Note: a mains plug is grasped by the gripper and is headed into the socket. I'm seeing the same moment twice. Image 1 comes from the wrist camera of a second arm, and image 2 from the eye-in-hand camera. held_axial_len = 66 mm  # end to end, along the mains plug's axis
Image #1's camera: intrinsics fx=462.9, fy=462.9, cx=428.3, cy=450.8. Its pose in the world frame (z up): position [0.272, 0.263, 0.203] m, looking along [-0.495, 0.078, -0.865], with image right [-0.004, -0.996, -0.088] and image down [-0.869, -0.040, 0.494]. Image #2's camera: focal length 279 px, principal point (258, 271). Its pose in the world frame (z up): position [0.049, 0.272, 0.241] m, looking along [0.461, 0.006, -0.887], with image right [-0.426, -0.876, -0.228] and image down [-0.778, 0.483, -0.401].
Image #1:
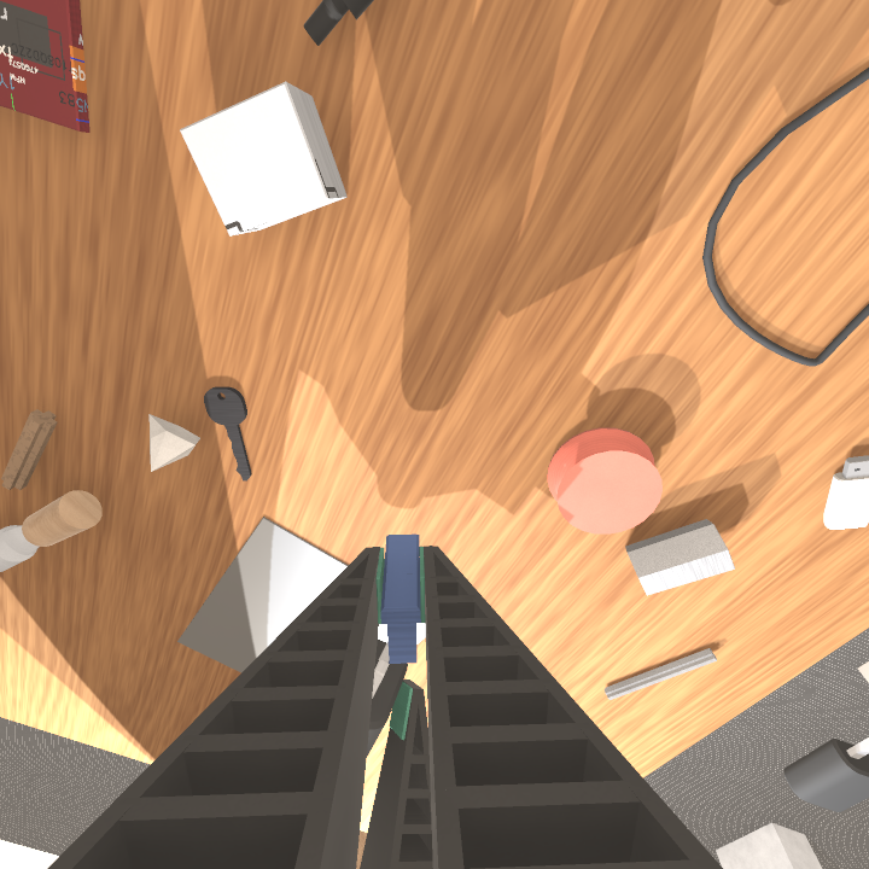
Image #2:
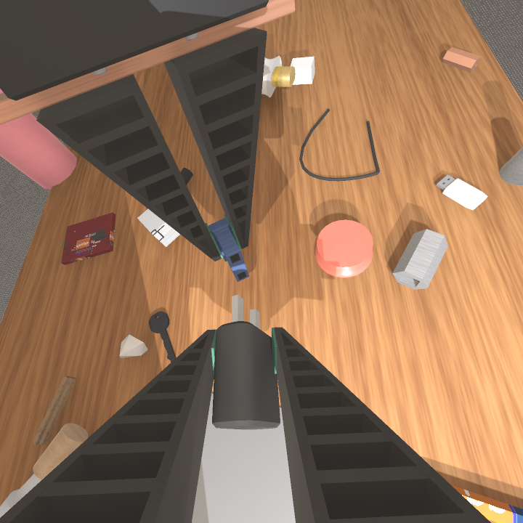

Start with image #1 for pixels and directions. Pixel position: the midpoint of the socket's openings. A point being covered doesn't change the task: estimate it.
(404, 623)

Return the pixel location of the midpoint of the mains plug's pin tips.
(391, 646)

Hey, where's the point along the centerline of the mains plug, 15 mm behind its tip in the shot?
(378, 671)

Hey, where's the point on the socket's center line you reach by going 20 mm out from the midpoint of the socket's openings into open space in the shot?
(405, 660)

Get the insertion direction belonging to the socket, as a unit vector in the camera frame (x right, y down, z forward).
[0.00, -0.88, -0.47]

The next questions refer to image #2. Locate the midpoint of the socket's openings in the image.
(238, 267)

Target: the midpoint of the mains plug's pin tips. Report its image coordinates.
(246, 304)

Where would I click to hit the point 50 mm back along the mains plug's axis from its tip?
(248, 392)

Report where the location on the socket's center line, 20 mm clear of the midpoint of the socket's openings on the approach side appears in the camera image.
(252, 293)

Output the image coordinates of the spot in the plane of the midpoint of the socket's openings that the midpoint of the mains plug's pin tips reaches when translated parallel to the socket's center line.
(233, 277)

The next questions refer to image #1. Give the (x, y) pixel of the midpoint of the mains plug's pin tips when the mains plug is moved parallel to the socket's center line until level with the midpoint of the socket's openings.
(389, 607)

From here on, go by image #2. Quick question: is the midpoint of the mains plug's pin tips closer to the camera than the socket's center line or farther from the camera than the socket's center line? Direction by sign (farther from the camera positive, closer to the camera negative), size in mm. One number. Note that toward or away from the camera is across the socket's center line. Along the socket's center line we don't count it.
+8

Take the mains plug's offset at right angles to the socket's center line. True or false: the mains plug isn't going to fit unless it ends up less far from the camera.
True

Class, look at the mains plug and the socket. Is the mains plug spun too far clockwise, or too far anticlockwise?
anticlockwise

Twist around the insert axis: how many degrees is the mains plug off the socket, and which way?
17.8°, counterclockwise

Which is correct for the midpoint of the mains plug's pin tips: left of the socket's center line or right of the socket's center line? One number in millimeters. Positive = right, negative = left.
-6

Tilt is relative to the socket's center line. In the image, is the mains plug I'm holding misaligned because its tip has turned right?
Yes

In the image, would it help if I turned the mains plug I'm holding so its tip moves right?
No

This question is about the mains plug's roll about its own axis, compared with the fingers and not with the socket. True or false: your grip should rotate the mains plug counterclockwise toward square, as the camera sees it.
False
